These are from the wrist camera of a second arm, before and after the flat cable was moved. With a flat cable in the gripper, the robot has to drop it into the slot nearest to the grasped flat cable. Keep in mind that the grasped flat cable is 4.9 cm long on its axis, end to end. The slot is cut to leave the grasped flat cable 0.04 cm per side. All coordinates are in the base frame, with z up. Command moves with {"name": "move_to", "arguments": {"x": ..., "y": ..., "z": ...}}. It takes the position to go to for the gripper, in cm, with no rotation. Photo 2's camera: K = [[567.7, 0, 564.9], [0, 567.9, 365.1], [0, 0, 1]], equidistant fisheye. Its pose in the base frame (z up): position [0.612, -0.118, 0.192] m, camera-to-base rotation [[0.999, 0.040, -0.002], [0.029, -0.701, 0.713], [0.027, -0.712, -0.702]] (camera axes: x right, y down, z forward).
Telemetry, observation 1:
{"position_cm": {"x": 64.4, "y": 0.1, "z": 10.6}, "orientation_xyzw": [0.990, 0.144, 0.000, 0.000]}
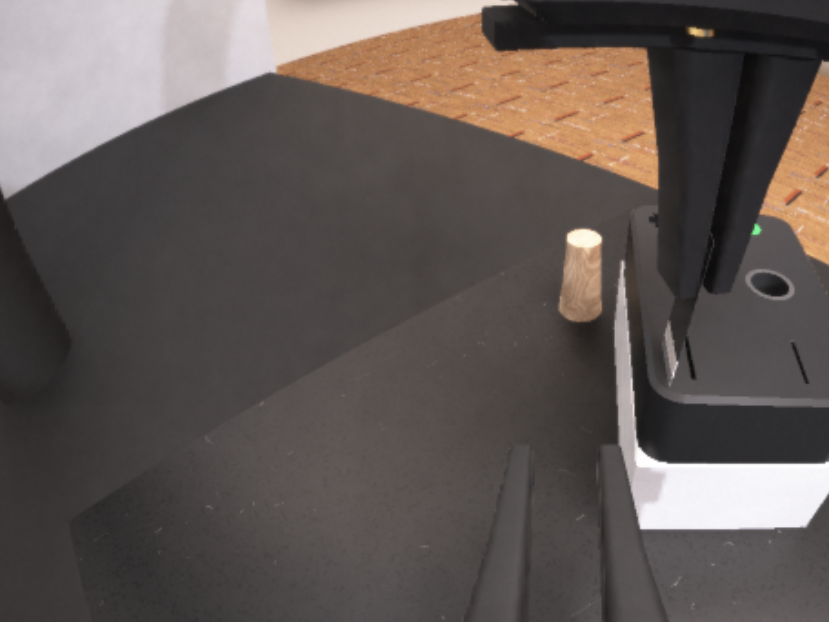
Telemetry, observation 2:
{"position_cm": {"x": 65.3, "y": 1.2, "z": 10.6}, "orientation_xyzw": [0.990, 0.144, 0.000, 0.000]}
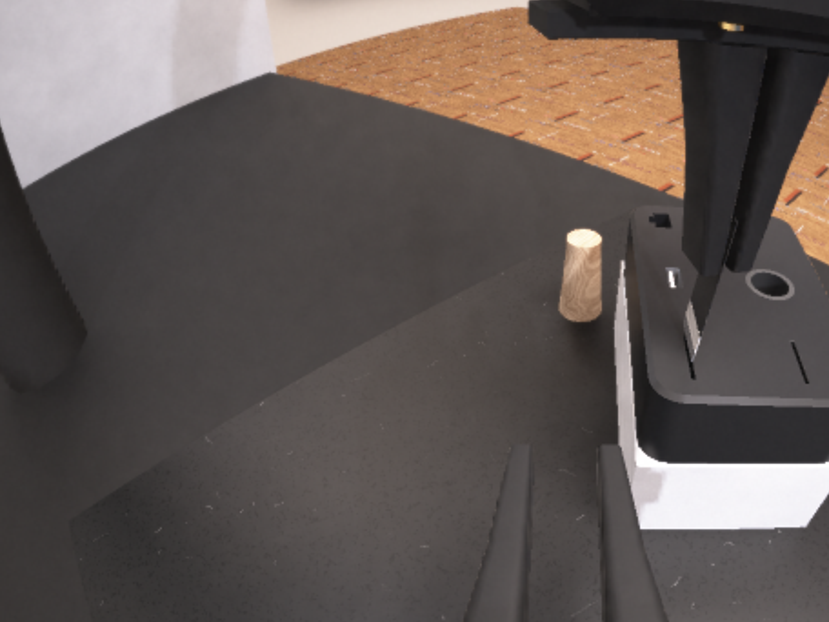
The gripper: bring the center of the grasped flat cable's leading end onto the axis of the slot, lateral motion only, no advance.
{"name": "move_to", "arguments": {"x": 65.3, "y": 0.5, "z": 10.6}}
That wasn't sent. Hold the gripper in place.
{"name": "move_to", "arguments": {"x": 65.3, "y": 1.2, "z": 10.6}}
